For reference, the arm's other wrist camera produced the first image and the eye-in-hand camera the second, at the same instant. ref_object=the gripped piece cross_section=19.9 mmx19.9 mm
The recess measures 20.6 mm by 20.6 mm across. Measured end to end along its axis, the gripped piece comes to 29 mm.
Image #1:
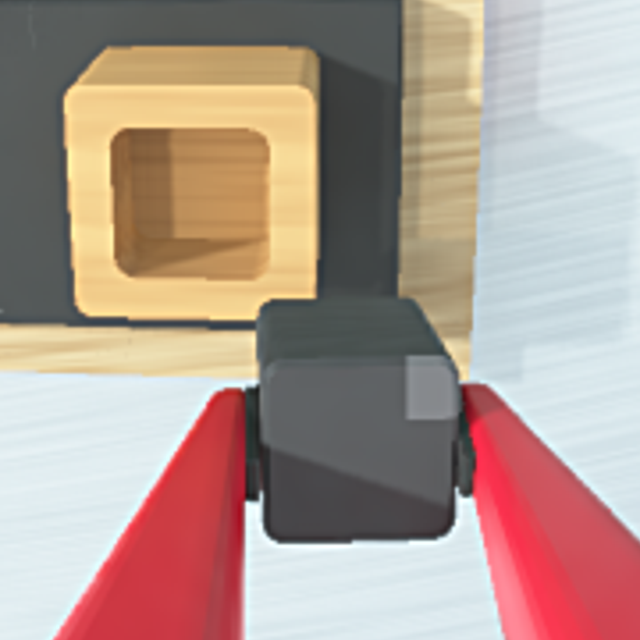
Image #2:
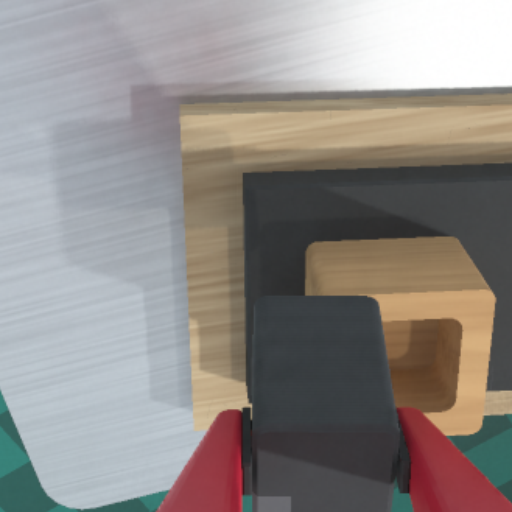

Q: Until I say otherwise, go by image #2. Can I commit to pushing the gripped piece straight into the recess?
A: Not yet. Swing the gripped piece's rear end 7.9° right and 8.2° to the near side, pivoting on its leading end. Shift the gripped piece 13.3 mm right and 21.6 mm to the far side. Then push it straight in.
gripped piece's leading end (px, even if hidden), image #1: (339, 376)
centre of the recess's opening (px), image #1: (190, 205)
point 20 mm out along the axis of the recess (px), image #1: (170, 261)
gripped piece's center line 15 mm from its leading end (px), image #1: (349, 413)
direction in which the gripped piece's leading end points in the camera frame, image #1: [-0.02, -0.10, 0.99]
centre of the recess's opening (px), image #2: (405, 368)
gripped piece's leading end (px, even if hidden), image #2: (314, 340)
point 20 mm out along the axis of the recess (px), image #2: (431, 432)
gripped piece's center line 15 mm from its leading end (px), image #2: (319, 406)
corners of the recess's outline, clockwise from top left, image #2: (352, 322), (463, 317), (455, 411), (348, 417)
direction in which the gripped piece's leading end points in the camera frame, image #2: [0.01, -0.57, 0.82]
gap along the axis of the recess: 15.8 mm
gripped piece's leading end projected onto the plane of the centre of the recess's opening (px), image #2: (302, 295)
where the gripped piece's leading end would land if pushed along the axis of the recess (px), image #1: (340, 324)
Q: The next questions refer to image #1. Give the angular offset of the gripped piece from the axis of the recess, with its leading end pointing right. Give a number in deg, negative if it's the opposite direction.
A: -3.2
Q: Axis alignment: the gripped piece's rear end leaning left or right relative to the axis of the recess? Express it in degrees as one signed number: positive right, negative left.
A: 3.2
